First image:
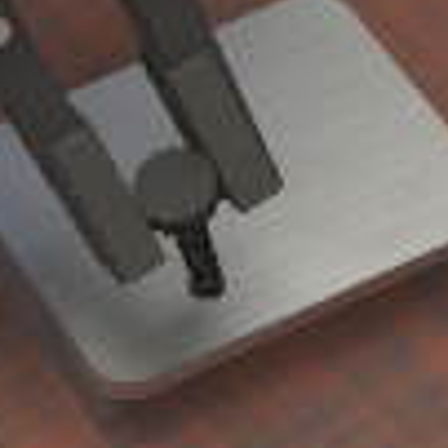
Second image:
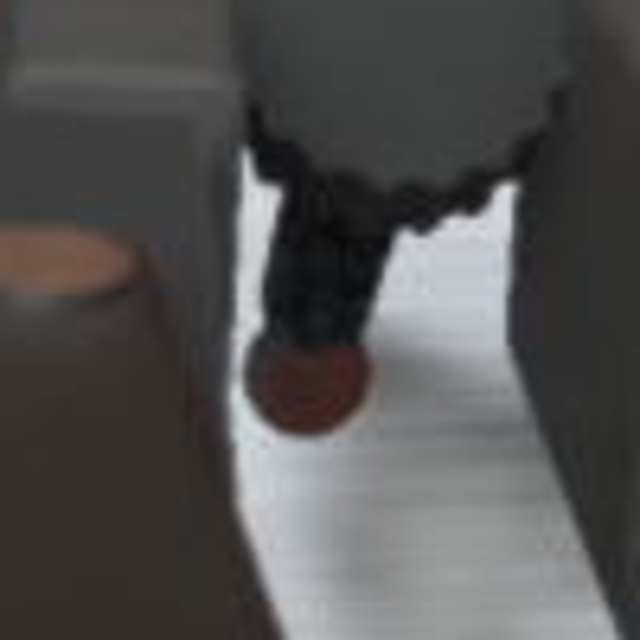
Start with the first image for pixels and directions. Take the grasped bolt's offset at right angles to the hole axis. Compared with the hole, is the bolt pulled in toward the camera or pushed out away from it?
Pulled in
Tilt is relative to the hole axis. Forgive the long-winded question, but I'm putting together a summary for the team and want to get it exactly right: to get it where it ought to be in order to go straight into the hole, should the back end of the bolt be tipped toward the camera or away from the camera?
Away
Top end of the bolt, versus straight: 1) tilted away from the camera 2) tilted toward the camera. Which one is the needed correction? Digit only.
1
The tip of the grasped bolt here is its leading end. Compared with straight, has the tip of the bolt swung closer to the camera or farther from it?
farther
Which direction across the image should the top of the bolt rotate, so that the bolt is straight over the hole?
Right
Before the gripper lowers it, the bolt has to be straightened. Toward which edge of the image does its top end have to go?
Right
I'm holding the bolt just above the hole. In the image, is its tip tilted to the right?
Yes
